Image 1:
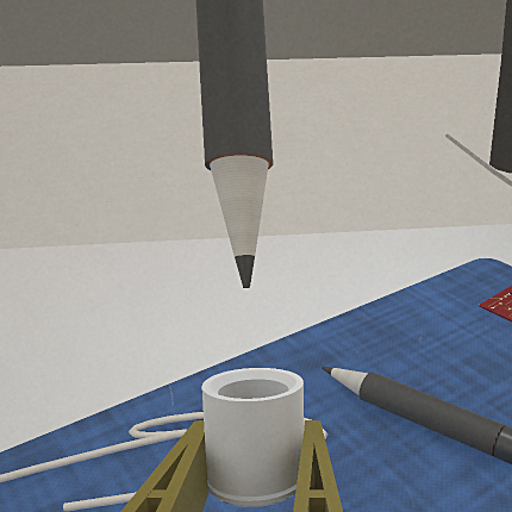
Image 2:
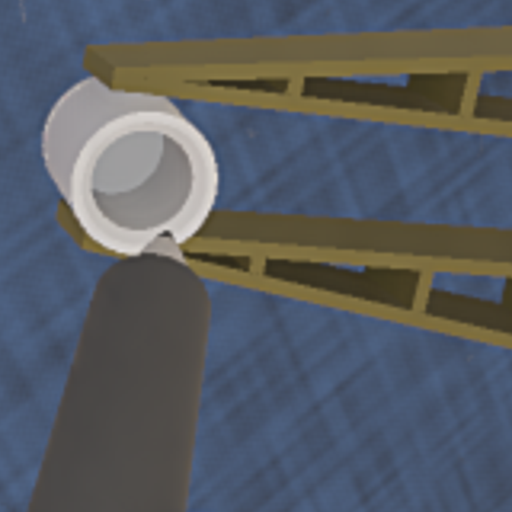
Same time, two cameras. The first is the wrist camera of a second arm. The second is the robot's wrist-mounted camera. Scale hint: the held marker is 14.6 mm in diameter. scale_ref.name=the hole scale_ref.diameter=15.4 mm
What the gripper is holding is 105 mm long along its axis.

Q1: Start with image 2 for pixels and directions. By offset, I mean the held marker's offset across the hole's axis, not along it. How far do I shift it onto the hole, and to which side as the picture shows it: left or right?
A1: 2.0 mm to the right
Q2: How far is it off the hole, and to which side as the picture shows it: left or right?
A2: 2.0 mm to the left
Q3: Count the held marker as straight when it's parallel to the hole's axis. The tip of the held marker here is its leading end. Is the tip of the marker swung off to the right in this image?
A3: Yes.
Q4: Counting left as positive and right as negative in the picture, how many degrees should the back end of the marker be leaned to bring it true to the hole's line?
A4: -18°
